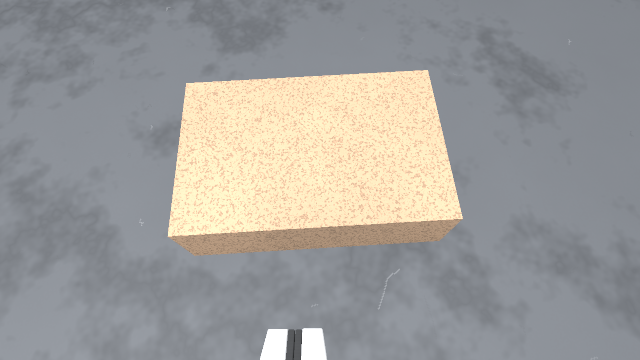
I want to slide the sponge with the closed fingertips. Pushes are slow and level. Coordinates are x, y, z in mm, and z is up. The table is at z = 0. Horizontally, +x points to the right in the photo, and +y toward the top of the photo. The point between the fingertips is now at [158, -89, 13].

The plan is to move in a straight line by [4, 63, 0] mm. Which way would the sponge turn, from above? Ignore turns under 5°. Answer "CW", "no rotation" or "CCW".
no rotation

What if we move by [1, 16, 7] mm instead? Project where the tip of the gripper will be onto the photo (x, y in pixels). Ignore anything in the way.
[298, 290]
